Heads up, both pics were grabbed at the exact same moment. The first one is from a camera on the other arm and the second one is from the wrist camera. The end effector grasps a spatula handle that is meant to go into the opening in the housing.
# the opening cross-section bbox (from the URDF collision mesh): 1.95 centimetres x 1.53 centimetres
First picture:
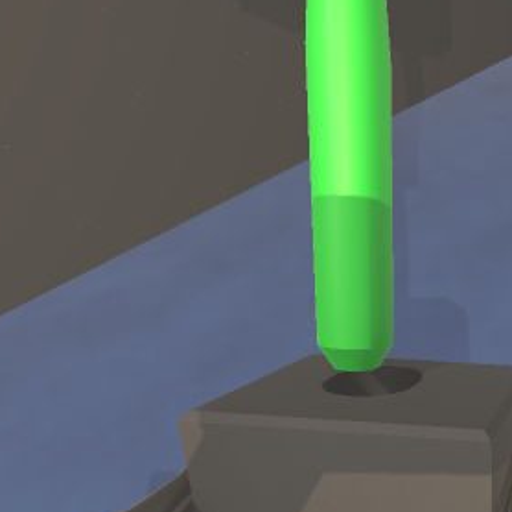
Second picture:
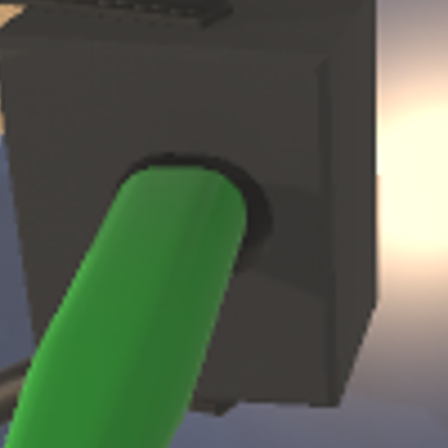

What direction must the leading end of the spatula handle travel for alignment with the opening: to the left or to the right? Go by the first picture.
right
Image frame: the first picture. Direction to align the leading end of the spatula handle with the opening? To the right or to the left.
right
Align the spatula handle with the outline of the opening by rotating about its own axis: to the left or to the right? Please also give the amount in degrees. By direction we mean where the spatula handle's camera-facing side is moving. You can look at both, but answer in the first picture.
1 degree left
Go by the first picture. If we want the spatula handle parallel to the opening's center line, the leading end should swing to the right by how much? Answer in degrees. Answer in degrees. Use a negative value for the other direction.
3
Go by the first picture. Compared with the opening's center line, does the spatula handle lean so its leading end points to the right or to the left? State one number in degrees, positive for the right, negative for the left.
-3
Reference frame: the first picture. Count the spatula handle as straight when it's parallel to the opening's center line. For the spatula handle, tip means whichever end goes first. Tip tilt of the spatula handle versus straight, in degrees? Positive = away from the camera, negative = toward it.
-5°
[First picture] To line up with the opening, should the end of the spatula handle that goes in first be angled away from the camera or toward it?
away
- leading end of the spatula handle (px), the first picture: (357,367)
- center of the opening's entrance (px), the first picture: (374,379)
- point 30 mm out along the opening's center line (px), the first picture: (360,193)
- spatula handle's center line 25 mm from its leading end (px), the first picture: (353,212)
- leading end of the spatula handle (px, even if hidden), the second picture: (187,199)
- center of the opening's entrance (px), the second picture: (192,216)
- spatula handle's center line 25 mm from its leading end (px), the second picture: (151,287)
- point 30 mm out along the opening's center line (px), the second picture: (121,319)
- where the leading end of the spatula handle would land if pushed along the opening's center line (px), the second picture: (191,193)
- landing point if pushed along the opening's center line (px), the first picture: (358,378)
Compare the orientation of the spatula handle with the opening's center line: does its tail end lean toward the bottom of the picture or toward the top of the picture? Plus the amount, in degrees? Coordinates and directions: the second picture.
1 degree down
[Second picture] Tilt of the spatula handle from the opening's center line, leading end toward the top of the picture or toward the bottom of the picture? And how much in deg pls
1 degree up
